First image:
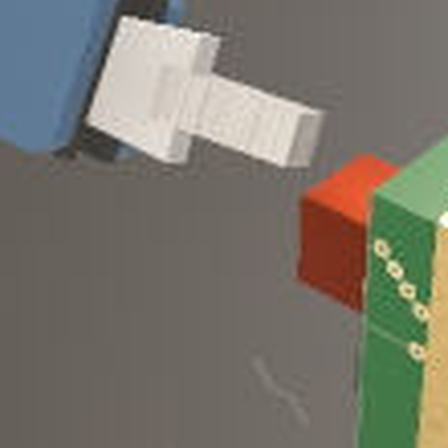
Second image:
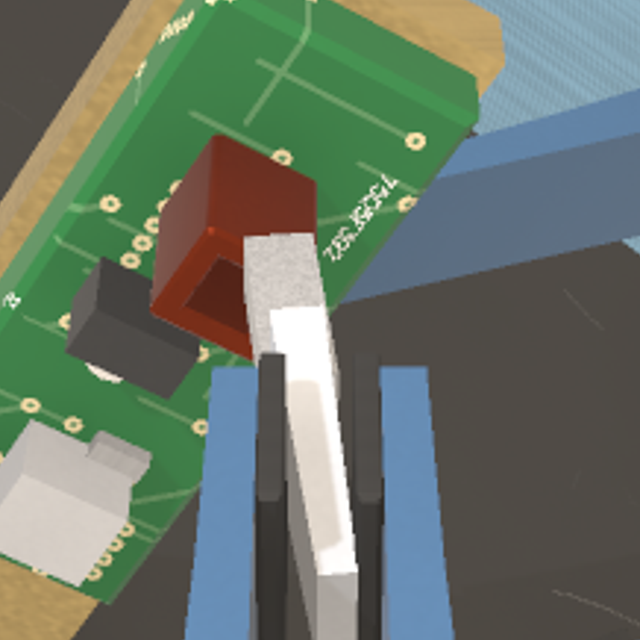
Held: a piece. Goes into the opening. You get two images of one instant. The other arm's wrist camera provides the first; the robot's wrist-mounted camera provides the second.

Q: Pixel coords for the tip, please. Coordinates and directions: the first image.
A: (304, 140)
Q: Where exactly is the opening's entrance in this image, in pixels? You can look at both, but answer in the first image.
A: (329, 215)
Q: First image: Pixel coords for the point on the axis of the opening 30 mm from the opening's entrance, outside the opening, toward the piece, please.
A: (96, 98)
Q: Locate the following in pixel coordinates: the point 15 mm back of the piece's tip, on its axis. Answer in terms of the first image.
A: (167, 90)
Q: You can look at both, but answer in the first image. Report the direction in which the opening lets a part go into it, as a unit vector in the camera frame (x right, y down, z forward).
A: [0.76, 0.42, -0.49]
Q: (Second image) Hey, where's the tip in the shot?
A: (277, 260)
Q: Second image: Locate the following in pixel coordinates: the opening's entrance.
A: (232, 298)
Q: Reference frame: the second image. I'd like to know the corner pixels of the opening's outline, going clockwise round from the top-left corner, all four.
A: (219, 258), (281, 288), (245, 337), (184, 308)
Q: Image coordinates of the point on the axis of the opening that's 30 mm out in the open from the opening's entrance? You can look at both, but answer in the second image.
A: (217, 578)
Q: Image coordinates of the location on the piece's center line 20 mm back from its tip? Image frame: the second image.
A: (309, 453)
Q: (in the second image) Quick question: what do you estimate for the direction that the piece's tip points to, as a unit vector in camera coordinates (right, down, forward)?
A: [-0.11, -0.58, 0.81]
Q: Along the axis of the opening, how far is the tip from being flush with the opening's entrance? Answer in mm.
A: 3.1 mm
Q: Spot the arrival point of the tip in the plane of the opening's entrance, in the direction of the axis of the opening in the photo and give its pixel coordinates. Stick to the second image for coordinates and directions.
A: (278, 235)
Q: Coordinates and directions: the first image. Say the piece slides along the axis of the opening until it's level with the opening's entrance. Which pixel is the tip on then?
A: (332, 153)
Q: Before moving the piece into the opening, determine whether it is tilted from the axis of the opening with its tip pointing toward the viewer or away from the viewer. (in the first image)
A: away
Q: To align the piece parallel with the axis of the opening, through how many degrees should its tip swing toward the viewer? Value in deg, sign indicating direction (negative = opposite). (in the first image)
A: 6
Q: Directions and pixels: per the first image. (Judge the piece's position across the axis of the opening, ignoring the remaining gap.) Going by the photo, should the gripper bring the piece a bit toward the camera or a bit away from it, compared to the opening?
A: A bit away from the camera, 4.6 mm.
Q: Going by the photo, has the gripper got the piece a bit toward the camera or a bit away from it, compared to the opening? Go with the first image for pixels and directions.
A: A bit toward the camera, 4.6 mm.
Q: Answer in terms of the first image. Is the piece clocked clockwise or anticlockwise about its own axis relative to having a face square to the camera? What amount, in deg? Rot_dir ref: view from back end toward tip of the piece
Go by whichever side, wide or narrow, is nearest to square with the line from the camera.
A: Hard to tell from this view: somewhere between 18° clockwise and 16° anticlockwise. A closer look or another angle would help.
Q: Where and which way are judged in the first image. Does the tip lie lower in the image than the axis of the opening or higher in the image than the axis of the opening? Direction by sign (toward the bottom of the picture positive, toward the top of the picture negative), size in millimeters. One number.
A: -5.2
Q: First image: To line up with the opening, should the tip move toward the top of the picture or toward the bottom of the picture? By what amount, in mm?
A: down, 5.2 mm
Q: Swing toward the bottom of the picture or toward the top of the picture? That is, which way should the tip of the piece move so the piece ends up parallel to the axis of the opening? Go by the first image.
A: down
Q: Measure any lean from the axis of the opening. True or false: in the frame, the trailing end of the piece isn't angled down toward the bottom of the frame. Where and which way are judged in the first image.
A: False
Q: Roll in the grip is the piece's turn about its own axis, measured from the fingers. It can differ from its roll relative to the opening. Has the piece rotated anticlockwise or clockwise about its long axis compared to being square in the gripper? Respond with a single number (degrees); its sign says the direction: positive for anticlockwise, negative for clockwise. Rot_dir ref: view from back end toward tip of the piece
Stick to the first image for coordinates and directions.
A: 0
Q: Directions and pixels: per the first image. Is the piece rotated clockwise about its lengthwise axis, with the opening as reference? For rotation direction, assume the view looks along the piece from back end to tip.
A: no
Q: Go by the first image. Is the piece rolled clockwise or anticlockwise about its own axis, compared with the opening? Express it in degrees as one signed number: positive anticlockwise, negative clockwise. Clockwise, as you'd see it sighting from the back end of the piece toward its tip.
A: 31
